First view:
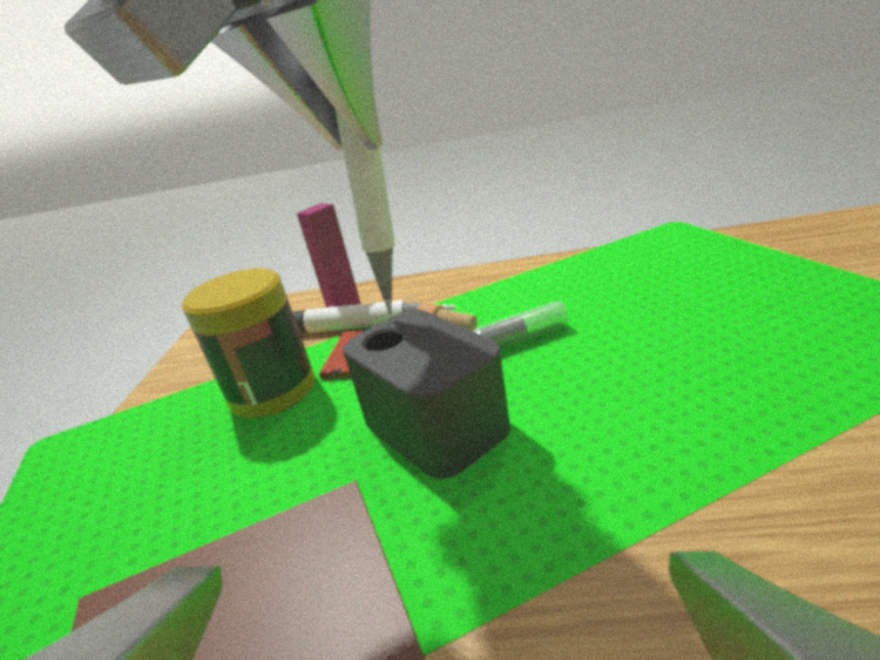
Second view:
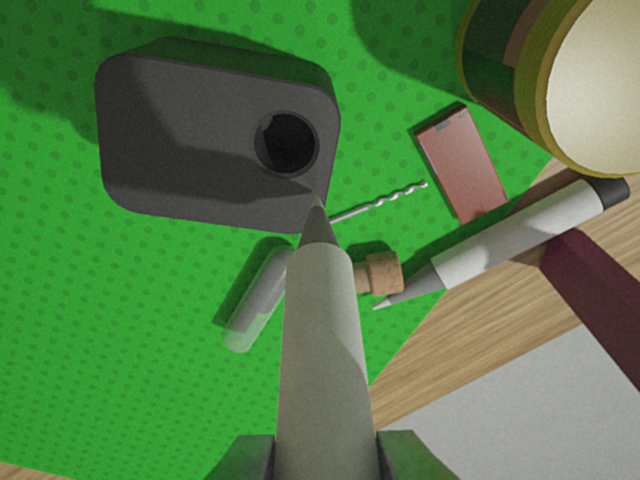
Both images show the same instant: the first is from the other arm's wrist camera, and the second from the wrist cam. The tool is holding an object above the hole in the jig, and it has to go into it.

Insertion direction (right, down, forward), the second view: [-0.02, -0.50, 0.86]
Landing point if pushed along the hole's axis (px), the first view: (391, 320)
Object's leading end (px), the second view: (316, 197)
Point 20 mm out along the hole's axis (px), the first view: (374, 305)

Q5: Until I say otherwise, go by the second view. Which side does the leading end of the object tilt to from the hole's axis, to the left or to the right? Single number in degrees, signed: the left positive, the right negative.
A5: 0

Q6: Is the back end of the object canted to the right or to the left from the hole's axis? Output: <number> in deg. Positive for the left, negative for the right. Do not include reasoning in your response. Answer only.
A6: 0

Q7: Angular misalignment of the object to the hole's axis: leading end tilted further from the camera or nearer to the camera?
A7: Nearer
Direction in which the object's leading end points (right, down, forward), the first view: [0.12, 0.89, 0.44]
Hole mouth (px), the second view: (284, 146)
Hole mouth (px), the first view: (383, 339)
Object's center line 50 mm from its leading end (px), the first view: (374, 225)
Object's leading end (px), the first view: (390, 314)

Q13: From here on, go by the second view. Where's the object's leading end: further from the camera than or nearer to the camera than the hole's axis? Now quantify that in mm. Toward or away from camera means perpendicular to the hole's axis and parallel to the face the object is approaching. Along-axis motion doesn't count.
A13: Further, 16.3 mm
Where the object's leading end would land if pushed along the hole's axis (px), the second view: (316, 193)
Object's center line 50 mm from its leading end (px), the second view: (320, 297)

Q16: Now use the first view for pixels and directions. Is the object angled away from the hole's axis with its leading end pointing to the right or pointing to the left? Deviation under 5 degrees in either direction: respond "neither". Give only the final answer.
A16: neither

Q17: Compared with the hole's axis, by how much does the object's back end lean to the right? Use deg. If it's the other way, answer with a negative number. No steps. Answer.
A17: 4

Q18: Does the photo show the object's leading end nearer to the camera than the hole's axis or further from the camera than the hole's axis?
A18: Further
